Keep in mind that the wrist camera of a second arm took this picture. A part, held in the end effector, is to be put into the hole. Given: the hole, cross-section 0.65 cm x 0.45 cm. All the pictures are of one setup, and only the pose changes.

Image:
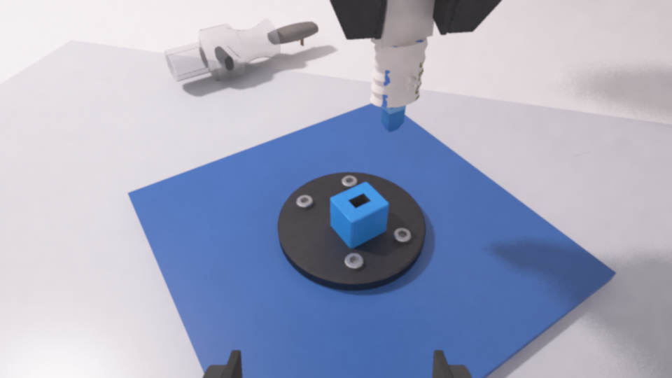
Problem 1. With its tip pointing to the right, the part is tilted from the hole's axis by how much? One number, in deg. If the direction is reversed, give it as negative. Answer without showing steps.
-0.4
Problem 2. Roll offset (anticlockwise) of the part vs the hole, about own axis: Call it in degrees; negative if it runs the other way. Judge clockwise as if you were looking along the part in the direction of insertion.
-2.5

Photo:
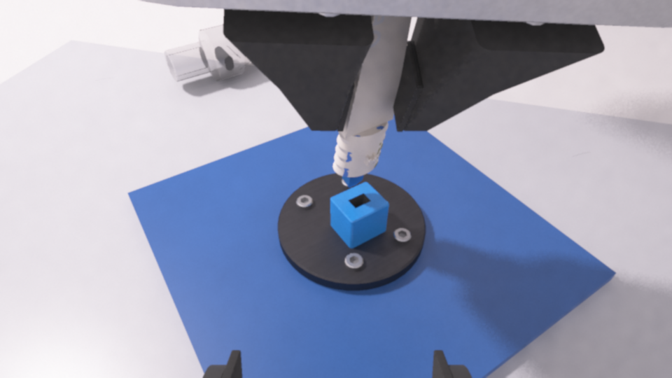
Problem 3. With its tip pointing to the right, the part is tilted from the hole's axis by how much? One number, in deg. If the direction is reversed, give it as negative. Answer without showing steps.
-6.5
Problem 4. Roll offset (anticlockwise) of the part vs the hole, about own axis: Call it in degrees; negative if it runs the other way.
0.5

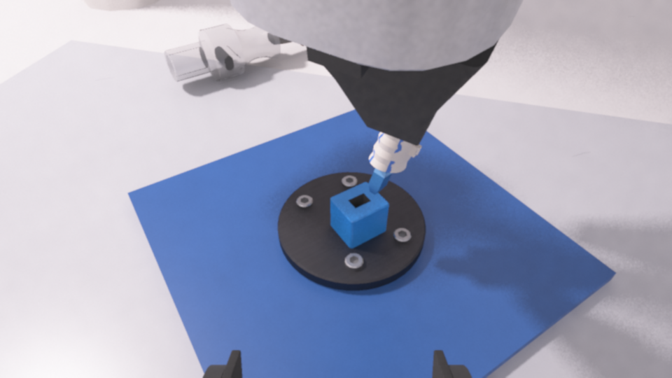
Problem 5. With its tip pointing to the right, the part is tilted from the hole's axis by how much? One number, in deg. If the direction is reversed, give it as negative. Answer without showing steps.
-17.2
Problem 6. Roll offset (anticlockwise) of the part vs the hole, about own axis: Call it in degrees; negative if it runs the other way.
21.6

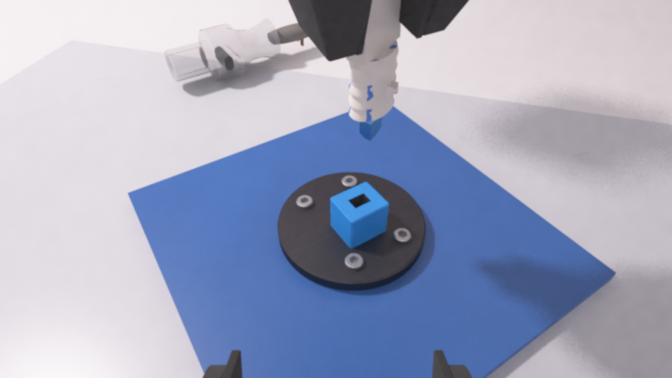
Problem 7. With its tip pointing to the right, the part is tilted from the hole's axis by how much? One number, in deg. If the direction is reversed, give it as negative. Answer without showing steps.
1.1
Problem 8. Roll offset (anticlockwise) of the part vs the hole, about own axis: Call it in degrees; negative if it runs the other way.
20.9

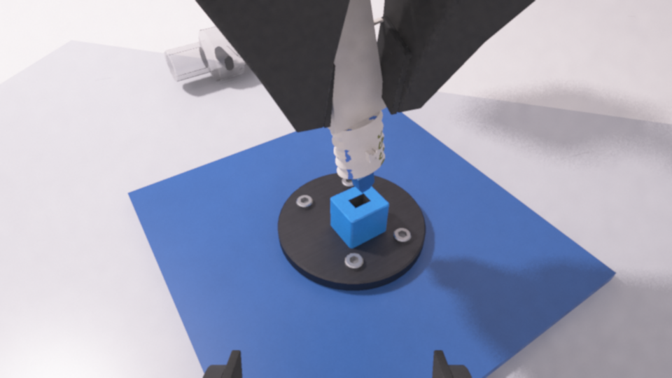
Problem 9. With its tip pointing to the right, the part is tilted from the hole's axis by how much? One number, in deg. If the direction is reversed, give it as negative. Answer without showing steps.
6.8
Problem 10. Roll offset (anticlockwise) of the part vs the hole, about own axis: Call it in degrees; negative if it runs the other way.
1.6

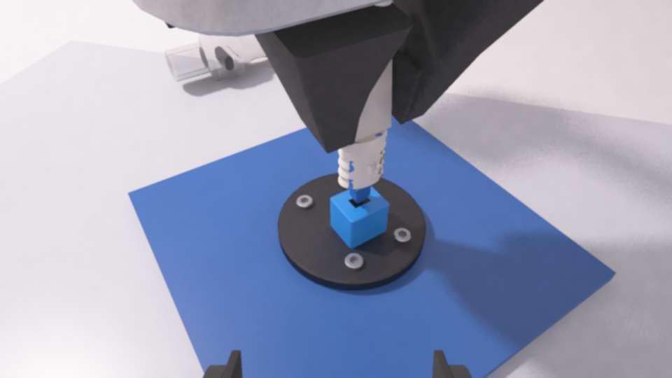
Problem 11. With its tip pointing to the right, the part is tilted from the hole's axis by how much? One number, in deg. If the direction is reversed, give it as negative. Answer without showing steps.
0.0
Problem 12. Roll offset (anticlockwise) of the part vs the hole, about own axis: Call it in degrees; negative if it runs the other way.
0.0

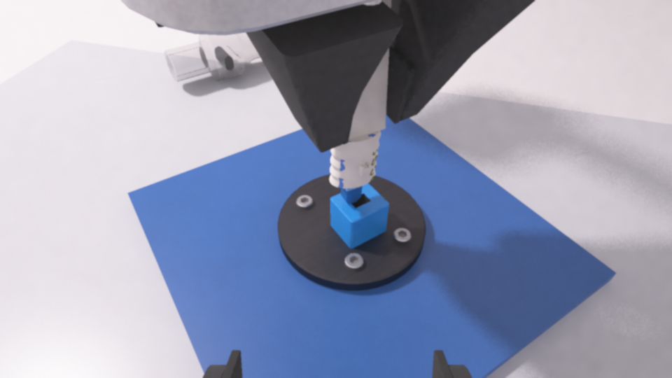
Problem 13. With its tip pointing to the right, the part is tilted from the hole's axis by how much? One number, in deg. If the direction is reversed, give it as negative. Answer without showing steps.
-2.3
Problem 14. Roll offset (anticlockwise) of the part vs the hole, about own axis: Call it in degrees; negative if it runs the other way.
-3.9

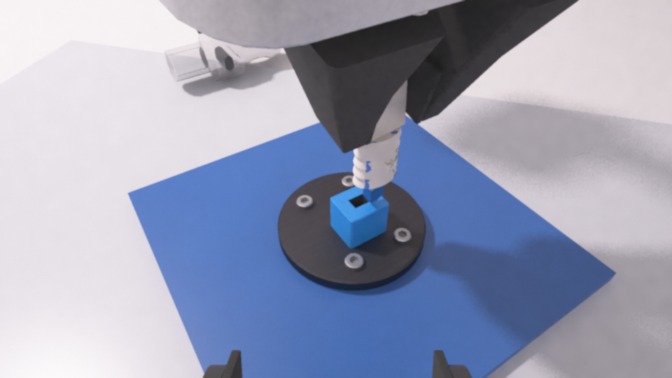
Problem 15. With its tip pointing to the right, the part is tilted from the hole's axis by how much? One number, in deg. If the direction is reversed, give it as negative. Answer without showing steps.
0.0
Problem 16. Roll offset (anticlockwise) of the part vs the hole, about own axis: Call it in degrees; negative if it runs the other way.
5.9
